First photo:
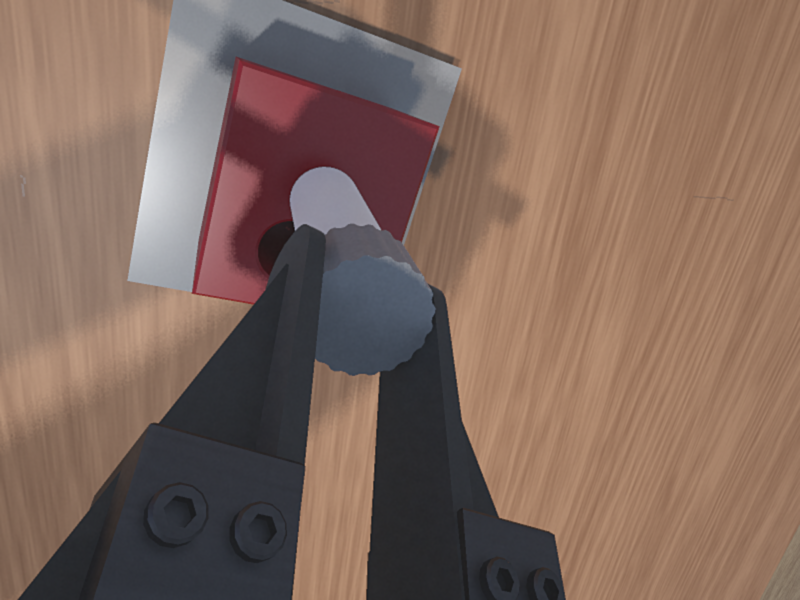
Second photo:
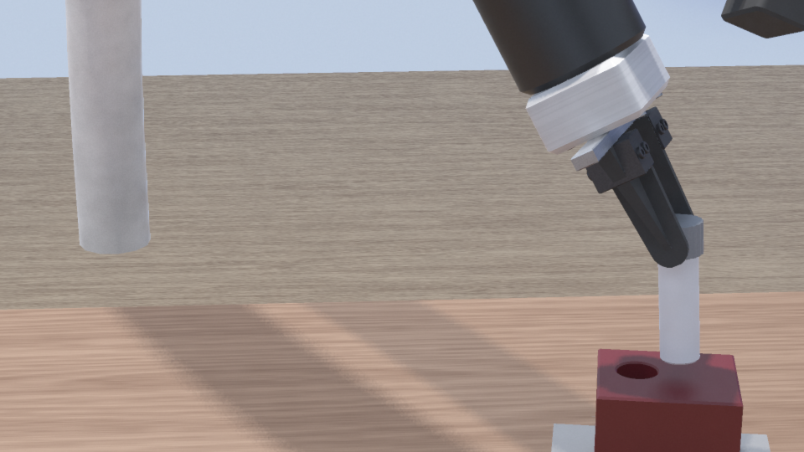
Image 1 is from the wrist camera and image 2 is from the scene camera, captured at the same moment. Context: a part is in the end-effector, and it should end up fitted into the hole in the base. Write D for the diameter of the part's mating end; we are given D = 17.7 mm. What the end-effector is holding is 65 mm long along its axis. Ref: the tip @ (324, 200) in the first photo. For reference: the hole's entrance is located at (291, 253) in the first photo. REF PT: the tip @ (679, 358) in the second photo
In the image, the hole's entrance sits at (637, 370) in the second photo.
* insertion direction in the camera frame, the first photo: [-0.28, -0.40, 0.87]

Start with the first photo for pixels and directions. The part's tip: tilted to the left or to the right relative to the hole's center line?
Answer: right

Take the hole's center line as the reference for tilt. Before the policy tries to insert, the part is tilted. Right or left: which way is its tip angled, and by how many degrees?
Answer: Right, 4 degrees

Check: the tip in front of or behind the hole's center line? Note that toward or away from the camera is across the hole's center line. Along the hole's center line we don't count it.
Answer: in front
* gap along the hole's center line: 8 mm
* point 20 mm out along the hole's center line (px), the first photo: (300, 279)

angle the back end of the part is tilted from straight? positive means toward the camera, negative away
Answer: -2°

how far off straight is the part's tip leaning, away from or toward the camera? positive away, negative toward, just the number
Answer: -2°
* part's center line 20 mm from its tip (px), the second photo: (679, 316)
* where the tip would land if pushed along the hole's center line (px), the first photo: (319, 192)
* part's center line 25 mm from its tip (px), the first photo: (336, 233)
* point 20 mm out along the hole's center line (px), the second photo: (639, 329)
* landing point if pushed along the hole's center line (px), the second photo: (678, 374)
